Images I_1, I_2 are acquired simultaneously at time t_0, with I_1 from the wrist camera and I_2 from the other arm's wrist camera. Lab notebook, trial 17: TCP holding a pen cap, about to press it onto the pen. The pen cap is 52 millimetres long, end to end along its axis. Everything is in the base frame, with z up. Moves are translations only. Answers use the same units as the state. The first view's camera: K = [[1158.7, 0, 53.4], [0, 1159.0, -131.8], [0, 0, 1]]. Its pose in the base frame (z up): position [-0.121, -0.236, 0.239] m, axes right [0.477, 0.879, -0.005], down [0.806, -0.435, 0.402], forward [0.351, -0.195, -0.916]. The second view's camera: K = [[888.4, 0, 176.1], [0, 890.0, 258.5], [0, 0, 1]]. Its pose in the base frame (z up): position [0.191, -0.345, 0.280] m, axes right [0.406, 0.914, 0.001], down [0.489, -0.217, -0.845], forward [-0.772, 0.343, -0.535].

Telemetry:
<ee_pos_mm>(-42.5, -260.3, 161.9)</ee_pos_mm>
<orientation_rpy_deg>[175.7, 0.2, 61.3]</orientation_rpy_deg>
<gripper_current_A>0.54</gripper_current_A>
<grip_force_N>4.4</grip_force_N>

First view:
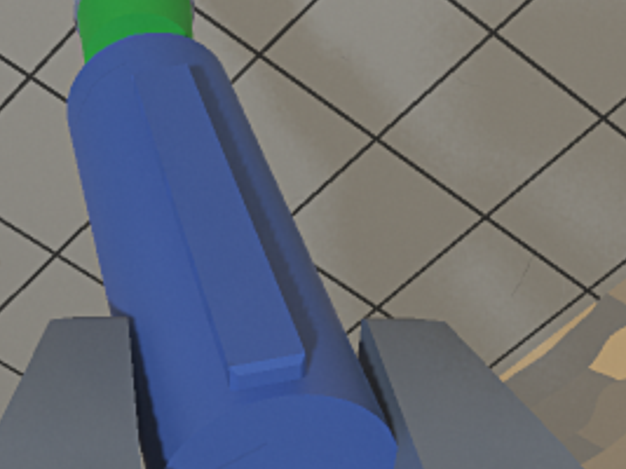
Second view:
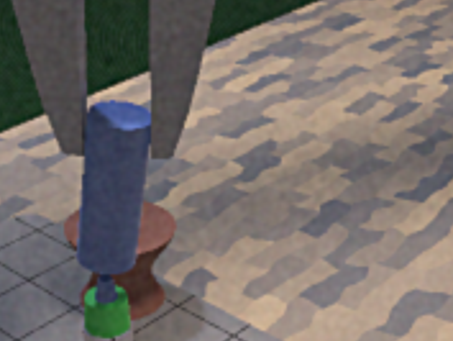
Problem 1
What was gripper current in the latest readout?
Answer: 0.54 A
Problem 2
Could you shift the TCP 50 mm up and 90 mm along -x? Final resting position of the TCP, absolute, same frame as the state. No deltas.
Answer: (-132.5, -260.3, 211.9)
